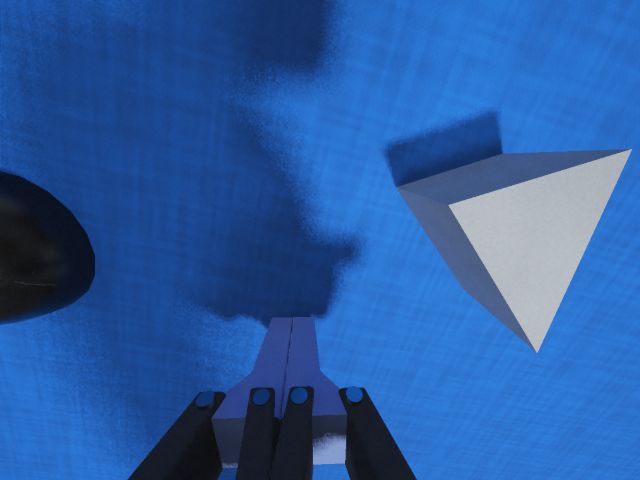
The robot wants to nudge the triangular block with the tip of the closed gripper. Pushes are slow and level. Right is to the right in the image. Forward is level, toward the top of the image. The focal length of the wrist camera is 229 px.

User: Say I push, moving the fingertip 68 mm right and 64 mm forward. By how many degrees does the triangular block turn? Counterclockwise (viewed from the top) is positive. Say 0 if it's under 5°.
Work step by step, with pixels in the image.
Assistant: The push goes from (293, 336) to (476, 191).
In the image, it goes mostly right.
The center of mass is at (485, 227). Projected to the push's height, it's at (467, 220).
The push's line passes above the center of mass.
Pushing right, above the center of mass, turns it clockwise.
Answer: -38

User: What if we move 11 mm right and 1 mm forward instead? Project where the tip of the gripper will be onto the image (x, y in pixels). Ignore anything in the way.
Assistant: (318, 334)

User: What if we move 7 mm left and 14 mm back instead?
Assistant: (279, 360)
